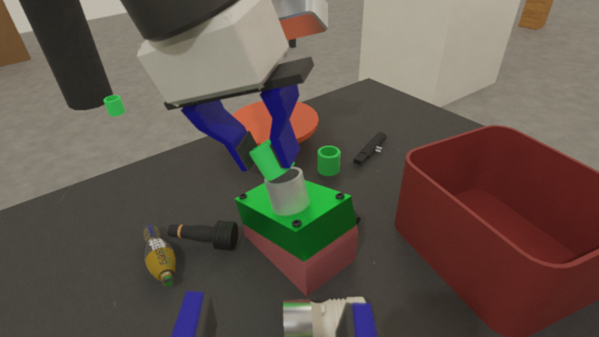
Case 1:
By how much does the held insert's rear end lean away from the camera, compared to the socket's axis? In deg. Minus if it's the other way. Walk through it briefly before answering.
If it were straight, the held insert would be seen about 67° from end-on
It's seen about 81° from end-on
Its rear end leans 81 - 67 = 14° farther from the camera, so its leading end points closer to the camera
Answer: 14
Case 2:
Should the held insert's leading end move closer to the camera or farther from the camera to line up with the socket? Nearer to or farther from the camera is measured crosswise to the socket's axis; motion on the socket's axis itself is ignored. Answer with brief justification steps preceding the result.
Leading end at x=280, y=171, socket at x=283, y=175
Gap along the axis ≈ 4.4 mm
Pushed straight in, it lands at x=282, y=177
Its miss has a component of 1.5 px closer to the camera
Scale that way ≈ 0.58 px/mm
Offset = 1.5 / 0.58 = 2.6 mm
Answer: farther
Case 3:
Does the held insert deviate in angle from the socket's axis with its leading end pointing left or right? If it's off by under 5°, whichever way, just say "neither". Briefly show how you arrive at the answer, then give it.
Leading end at x=280, y=171
20 mm back along its center line: x=264, y=147
If it were straight, that would be at x=273, y=145
The difference has a component of 9.1 px left
At about 1.49 px/mm, that's 9.1 / 1.49 = 6.1 mm
Its rear end leans asin(6.1 / 20) = 18° that way, so its leading end points right
Answer: right
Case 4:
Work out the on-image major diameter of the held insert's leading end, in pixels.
33 px
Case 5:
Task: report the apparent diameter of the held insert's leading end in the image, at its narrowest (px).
5 px
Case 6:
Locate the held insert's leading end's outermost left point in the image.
x=266, y=180
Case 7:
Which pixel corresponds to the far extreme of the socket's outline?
x=281, y=169
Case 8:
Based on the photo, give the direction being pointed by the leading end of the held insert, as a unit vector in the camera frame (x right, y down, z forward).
[0.54, 0.83, 0.16]
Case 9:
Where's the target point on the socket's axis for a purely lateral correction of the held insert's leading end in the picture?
x=281, y=170
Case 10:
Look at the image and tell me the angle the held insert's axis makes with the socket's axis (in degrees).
22°
